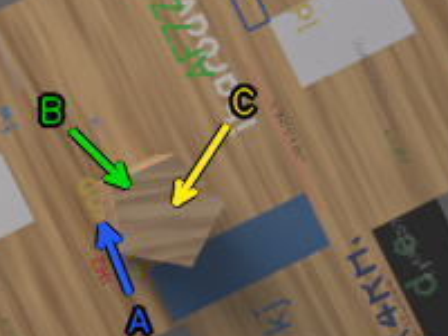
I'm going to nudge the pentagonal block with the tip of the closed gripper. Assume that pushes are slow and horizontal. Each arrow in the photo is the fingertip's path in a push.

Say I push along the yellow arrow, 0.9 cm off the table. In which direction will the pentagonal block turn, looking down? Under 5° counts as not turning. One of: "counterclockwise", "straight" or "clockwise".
clockwise
